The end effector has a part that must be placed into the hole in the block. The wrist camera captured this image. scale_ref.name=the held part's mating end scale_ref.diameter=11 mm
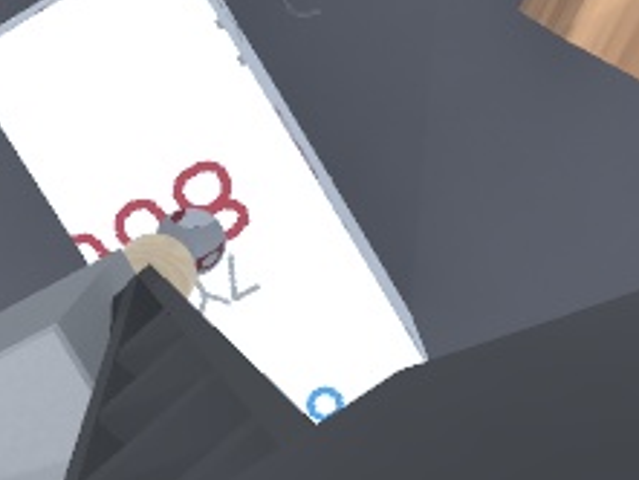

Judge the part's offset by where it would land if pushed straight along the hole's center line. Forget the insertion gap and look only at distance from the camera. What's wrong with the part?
Too close to the camera.

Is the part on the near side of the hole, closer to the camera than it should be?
Yes

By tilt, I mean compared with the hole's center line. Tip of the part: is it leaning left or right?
Right.

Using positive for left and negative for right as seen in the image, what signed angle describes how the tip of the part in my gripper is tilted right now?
-9°

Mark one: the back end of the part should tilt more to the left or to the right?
right

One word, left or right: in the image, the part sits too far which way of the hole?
left
